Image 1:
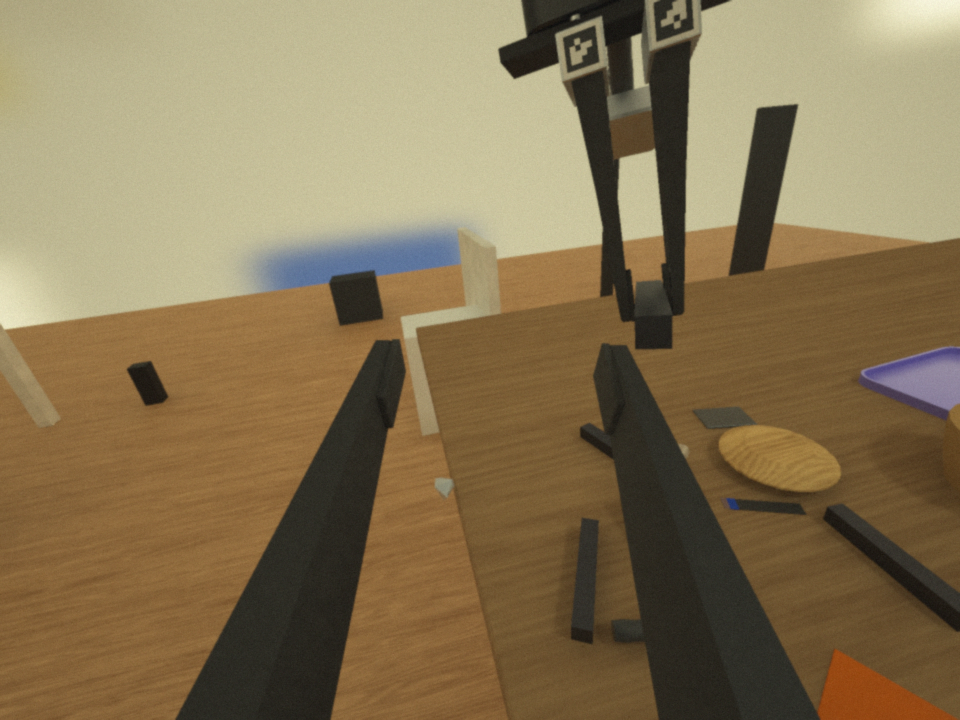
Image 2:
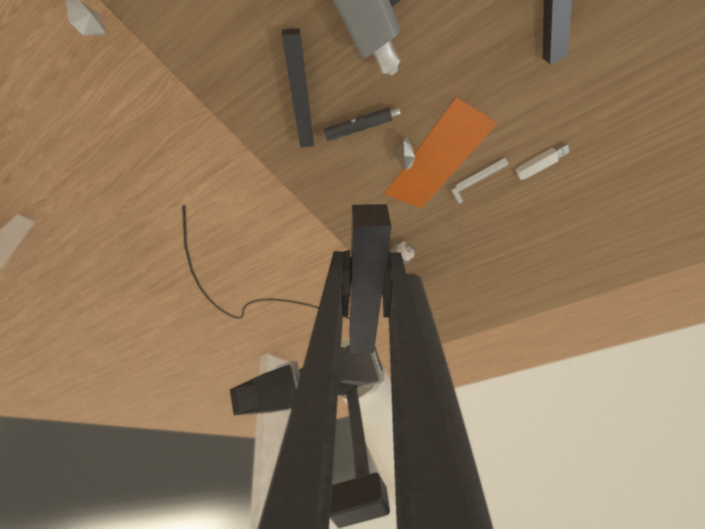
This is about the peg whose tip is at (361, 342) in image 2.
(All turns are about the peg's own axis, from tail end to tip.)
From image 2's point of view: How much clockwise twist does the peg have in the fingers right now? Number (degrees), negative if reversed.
-5

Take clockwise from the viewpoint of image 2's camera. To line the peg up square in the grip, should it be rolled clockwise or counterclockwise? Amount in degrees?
Clockwise, 5°

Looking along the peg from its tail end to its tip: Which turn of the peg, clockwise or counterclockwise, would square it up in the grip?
Clockwise
